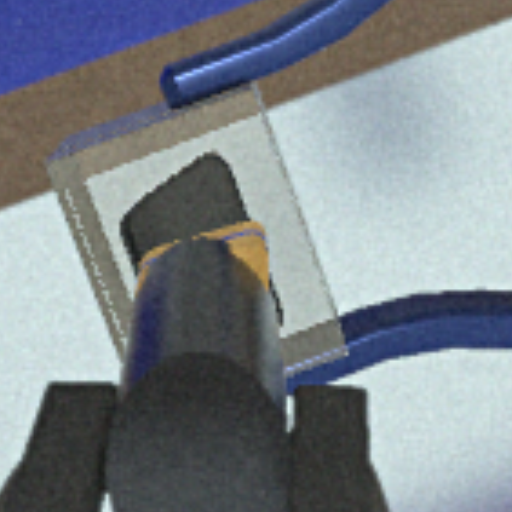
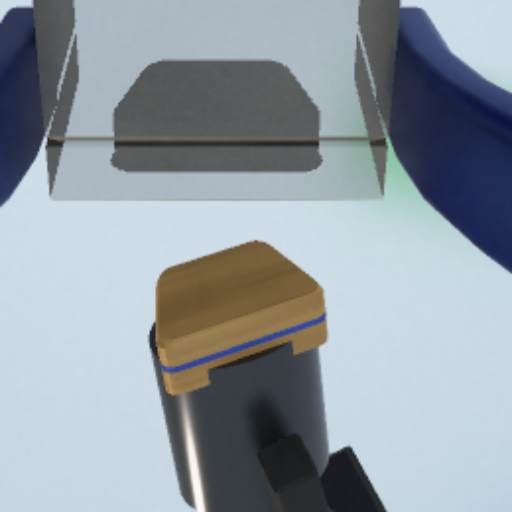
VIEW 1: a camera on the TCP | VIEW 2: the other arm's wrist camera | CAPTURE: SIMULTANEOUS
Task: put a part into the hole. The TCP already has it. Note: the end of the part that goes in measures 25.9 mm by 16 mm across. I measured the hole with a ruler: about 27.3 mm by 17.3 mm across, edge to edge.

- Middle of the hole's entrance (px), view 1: (197, 260)
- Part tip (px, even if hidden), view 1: (204, 314)
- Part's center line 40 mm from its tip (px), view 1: (199, 473)
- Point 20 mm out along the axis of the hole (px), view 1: (192, 296)
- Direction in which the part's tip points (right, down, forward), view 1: [-0.01, -0.26, 0.97]
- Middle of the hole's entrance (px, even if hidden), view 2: (216, 135)
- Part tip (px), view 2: (226, 283)
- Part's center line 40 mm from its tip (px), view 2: (254, 465)
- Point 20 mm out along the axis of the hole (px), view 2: (216, 249)
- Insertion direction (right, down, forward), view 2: [0.00, -0.88, -0.47]
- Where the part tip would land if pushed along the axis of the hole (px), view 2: (227, 140)
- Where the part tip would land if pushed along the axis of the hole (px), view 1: (209, 266)
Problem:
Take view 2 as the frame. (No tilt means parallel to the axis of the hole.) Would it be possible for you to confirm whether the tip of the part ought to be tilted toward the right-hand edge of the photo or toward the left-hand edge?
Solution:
It ought to be tilted toward the right-hand edge.
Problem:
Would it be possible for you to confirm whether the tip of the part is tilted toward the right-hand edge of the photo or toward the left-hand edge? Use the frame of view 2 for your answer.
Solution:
It is tilted toward the left-hand edge.
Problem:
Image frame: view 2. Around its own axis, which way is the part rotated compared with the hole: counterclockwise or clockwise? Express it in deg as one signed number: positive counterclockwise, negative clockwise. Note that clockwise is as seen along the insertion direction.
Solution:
-19
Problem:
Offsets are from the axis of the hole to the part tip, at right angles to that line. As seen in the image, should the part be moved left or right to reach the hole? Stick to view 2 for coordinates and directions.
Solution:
Left
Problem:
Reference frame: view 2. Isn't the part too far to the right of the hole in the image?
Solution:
Yes
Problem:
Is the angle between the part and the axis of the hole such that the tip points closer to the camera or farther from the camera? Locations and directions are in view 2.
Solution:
Closer
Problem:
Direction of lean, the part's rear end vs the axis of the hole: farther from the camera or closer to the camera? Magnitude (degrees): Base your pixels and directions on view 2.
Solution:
Farther, 2°
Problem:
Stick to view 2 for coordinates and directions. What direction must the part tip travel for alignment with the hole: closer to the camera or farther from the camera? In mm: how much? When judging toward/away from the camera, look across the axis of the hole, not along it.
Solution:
Farther, 1.4 mm
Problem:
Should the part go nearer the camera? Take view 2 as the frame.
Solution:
No
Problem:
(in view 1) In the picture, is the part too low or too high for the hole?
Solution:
It's too low in the picture.
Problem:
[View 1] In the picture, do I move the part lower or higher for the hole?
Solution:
Move it higher in the picture.
